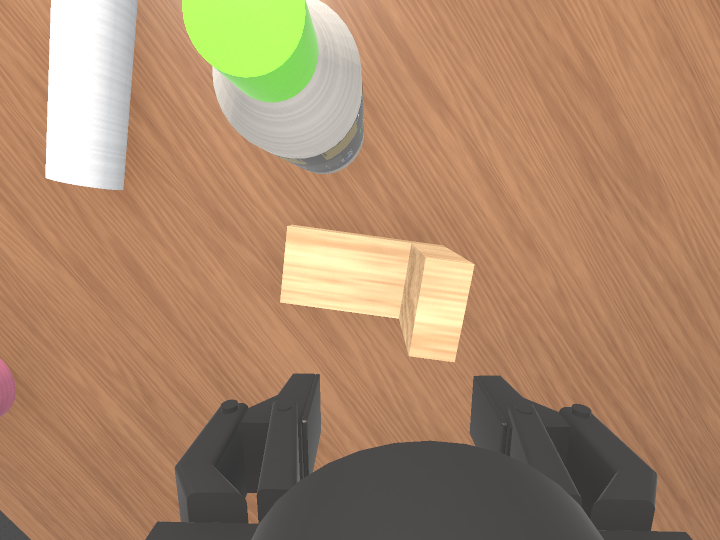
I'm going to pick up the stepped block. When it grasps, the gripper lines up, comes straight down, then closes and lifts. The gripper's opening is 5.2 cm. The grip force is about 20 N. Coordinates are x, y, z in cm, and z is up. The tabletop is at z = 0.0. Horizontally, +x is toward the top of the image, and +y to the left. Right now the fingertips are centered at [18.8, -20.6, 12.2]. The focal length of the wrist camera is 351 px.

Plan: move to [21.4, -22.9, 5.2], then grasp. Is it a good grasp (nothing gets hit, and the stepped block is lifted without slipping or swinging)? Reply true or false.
true

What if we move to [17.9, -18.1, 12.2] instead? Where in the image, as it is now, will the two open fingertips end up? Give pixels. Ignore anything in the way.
[252, 424] and [399, 426]

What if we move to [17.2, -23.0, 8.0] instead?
[384, 382] and [495, 383]

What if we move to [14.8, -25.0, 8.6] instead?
[428, 436] and [540, 437]

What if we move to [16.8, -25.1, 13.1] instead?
[455, 474] and [615, 477]
